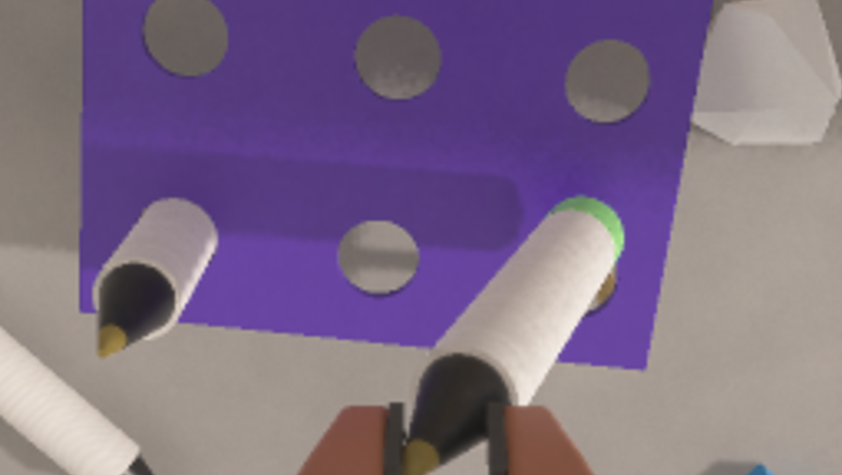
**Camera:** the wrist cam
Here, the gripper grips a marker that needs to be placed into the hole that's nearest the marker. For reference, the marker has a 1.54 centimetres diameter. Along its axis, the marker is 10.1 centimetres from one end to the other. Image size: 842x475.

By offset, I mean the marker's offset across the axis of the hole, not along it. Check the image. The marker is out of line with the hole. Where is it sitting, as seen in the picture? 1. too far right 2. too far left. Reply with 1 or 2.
1
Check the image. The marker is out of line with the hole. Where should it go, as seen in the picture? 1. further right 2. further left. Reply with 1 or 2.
2
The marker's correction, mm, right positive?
-3.9 mm
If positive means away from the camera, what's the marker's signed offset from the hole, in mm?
-12.0 mm
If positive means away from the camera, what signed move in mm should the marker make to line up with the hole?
+12.0 mm
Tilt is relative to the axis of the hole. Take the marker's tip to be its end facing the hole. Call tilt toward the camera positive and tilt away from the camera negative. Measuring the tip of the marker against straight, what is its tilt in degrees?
-6°
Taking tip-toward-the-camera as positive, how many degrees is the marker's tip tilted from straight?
-6 degrees
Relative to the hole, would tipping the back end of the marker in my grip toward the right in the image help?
Yes
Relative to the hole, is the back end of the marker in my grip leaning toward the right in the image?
No
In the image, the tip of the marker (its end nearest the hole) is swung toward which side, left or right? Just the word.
right
